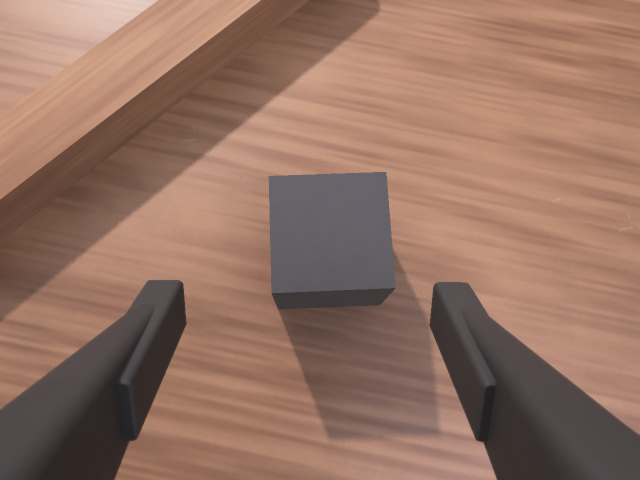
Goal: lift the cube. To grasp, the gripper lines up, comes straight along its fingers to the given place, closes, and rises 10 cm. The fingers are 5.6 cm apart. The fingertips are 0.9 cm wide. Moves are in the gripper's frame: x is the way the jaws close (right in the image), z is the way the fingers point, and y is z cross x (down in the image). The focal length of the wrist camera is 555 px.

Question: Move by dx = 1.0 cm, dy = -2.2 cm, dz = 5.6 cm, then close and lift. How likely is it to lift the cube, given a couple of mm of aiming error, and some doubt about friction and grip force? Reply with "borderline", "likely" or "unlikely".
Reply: borderline

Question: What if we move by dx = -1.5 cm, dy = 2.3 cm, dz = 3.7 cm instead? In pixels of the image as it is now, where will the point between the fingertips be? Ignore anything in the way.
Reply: (258, 316)
